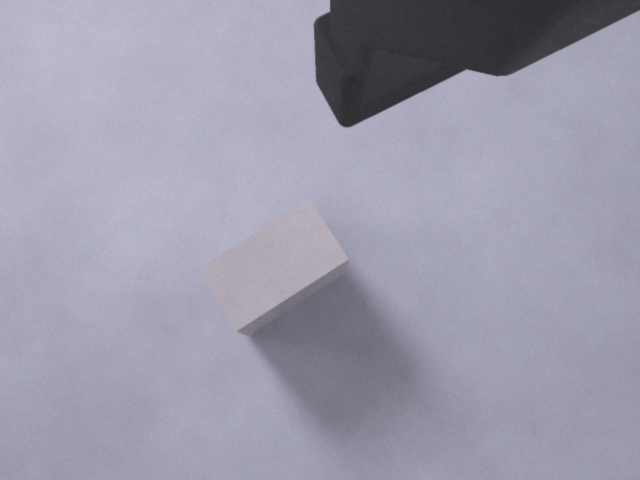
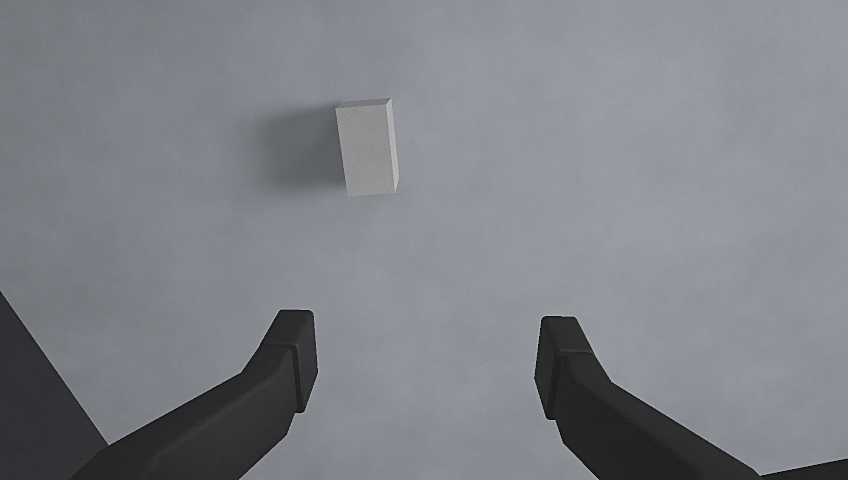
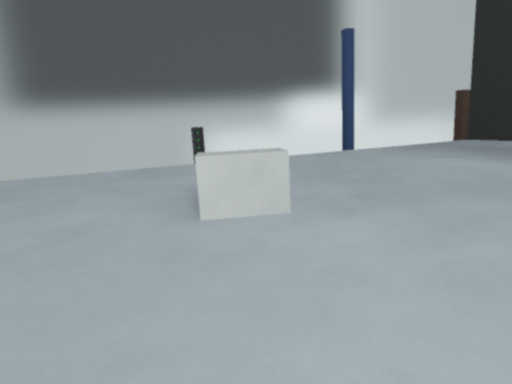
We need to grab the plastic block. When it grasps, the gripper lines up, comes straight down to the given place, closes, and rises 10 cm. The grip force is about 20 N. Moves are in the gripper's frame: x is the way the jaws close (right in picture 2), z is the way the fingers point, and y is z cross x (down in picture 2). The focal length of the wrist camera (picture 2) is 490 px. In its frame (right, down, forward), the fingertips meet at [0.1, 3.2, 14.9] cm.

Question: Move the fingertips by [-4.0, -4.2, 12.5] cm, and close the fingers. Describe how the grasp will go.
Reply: The fingers miss it, and close on air.

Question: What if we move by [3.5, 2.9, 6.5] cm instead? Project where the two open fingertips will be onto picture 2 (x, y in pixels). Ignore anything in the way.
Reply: [430, 318] and [580, 322]

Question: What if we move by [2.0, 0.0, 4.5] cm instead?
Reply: [393, 278] and [566, 282]

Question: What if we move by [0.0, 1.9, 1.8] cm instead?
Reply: [330, 360] and [521, 365]

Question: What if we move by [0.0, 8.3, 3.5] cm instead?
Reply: [346, 458] and [501, 462]

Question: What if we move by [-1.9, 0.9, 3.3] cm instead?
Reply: [286, 313] and [466, 318]

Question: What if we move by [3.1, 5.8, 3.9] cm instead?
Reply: [419, 407] and [578, 412]

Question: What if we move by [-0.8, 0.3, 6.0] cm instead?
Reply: [329, 266] and [488, 270]

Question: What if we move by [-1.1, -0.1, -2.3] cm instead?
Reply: [252, 391] and [511, 397]
